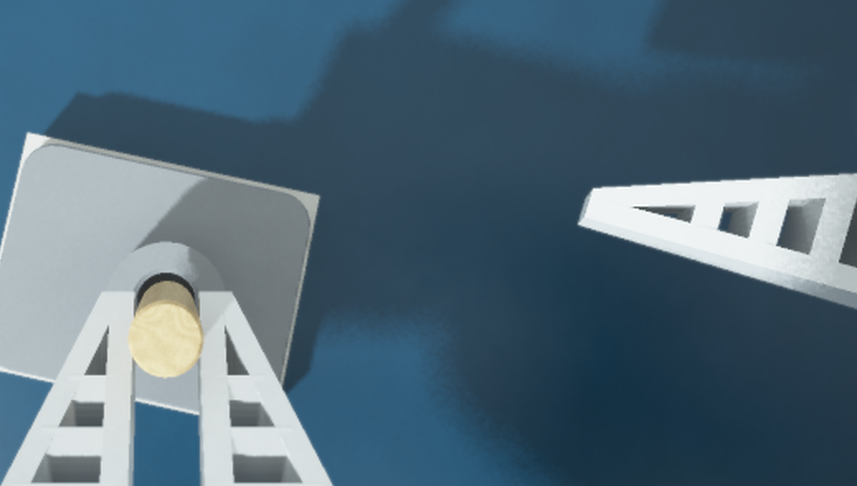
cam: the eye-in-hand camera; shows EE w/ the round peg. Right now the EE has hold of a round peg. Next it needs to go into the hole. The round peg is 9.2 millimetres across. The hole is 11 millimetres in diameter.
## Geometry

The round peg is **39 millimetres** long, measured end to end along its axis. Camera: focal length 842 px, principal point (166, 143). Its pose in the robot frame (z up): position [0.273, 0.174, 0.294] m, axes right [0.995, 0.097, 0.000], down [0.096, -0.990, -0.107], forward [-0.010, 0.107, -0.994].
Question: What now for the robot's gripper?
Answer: It's lined up and straight, so guide it straight in.
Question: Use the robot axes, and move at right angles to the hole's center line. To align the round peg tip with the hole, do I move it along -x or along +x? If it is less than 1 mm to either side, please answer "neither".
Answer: neither
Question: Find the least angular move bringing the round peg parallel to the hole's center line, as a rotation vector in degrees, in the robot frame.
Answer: [0, 0, 0]
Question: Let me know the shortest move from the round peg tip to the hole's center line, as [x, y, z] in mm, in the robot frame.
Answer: [-0.2, 0.0, 0.0]
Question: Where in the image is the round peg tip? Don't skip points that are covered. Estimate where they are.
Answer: (167, 308)
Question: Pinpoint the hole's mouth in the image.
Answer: (166, 303)
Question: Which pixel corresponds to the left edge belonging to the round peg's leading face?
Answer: (142, 308)
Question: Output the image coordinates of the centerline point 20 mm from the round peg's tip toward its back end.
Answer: (166, 321)
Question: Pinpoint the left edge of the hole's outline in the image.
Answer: (135, 303)
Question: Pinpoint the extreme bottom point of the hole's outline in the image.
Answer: (166, 334)
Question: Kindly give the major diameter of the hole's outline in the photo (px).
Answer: 62
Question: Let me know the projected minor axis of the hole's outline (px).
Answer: 60
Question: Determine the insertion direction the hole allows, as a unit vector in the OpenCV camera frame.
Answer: [0.00, 0.11, 0.99]
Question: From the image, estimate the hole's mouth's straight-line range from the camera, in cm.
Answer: 15.5 cm
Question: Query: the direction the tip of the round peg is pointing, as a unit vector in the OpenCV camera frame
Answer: [0.00, 0.10, 0.99]
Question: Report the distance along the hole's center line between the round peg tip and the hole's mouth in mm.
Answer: Hard to tell when looking along the axis: roughly 0 to 16 mm. A side view would settle it.
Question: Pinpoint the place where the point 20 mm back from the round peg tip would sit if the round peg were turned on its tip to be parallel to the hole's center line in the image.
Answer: (167, 321)
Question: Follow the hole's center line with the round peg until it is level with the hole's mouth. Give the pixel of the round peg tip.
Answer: (167, 303)
